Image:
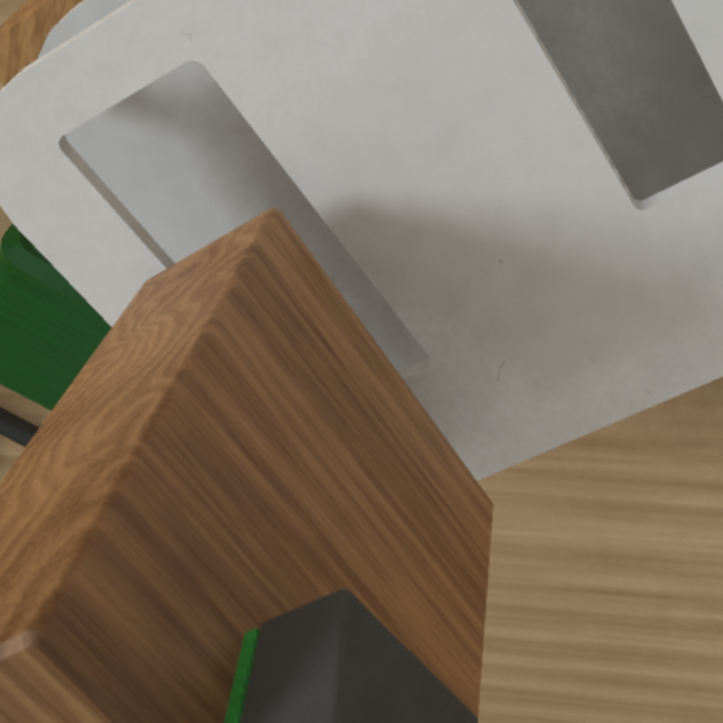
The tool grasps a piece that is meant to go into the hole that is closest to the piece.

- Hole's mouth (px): [256, 260]
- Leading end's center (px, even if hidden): [327, 398]
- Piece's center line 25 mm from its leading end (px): [295, 494]
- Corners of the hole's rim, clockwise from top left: [53, 141], [196, 55], [435, 364], [305, 425]
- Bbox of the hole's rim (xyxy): [53, 55, 435, 425]
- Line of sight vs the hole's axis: 35°
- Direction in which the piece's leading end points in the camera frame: [0.03, -0.46, 0.89]
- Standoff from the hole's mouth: 11.2 mm
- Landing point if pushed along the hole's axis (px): [336, 354]
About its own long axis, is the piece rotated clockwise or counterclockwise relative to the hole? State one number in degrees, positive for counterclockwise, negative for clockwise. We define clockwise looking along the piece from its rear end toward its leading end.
1
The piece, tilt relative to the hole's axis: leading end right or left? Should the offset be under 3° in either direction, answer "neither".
Right
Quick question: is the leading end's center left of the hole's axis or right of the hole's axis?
Right
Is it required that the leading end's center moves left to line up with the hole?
Yes
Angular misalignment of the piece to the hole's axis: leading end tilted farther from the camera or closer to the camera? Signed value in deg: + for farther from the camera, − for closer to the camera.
8
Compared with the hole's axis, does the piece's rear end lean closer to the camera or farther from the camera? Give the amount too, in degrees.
8° closer
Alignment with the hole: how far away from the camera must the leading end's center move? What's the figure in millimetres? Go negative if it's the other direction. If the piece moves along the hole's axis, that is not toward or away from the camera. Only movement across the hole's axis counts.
-13.6
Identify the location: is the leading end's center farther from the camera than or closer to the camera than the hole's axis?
Farther
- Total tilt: 9°
